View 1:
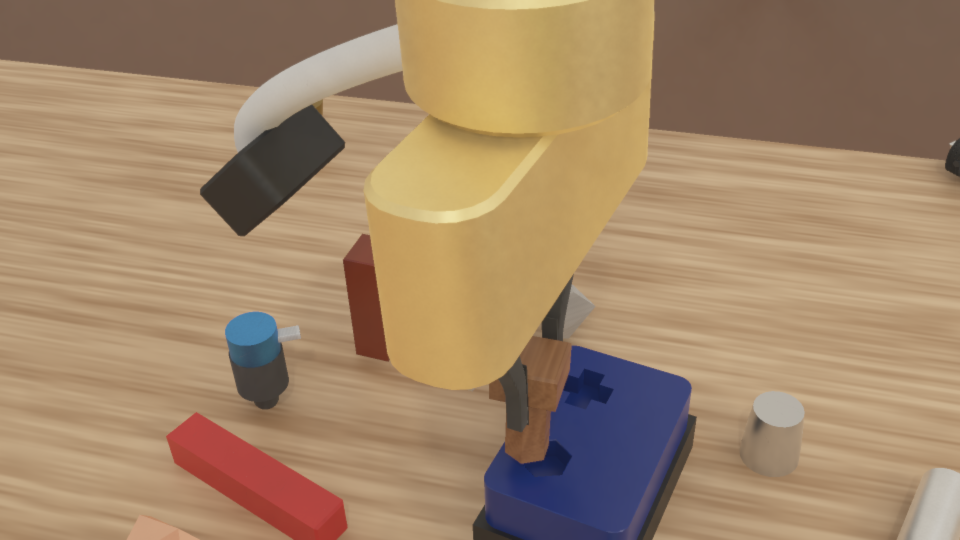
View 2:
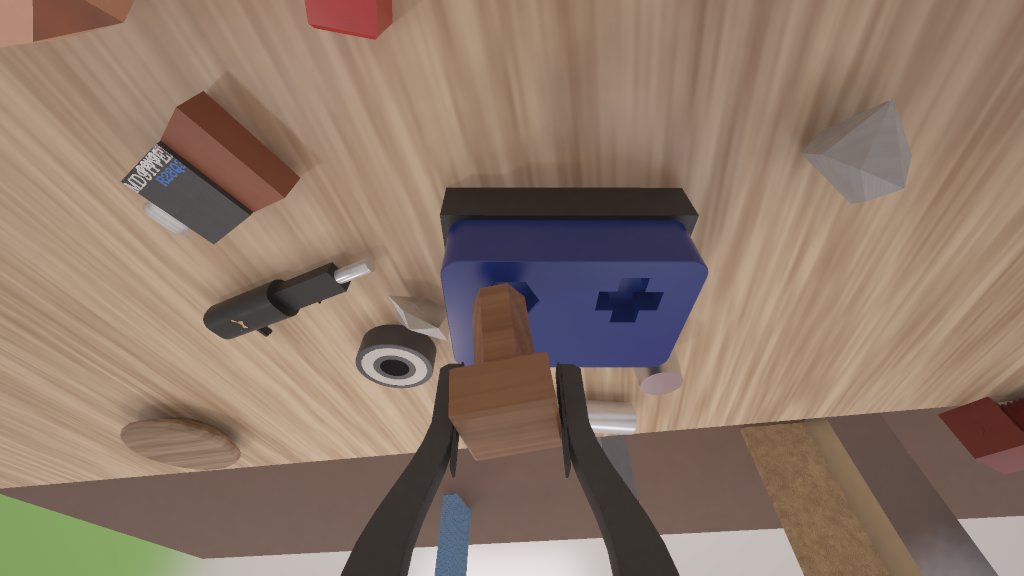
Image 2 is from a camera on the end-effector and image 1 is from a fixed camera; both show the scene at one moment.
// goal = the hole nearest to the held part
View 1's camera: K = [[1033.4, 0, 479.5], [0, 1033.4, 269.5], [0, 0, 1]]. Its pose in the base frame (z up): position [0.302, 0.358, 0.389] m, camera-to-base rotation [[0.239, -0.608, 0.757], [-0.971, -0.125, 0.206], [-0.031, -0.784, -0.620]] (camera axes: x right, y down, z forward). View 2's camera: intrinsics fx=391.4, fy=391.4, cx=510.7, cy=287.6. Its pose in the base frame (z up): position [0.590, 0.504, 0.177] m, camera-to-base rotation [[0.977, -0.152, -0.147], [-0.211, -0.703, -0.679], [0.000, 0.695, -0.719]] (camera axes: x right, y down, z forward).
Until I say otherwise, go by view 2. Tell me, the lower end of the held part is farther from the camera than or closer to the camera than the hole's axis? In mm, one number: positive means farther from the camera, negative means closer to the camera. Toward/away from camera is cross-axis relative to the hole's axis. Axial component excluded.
-6
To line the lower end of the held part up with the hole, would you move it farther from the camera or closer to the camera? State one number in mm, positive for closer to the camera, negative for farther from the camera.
-6
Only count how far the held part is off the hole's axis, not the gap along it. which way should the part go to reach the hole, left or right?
right
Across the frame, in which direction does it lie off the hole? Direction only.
left
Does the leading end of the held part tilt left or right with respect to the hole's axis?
left
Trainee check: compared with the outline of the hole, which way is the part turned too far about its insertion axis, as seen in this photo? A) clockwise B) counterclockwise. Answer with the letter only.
B
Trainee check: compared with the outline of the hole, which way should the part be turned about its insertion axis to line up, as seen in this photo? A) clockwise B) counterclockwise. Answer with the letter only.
A
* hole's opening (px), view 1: (545, 457)
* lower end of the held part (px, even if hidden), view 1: (526, 449)
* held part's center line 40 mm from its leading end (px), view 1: (530, 368)
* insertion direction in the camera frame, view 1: [0.03, 0.78, 0.62]
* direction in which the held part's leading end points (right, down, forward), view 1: [-0.01, 0.84, 0.55]
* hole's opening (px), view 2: (509, 301)
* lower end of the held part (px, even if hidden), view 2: (498, 300)
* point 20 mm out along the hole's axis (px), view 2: (509, 347)
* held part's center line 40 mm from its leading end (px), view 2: (509, 412)
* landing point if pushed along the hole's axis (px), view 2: (498, 288)
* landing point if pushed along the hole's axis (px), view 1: (526, 459)
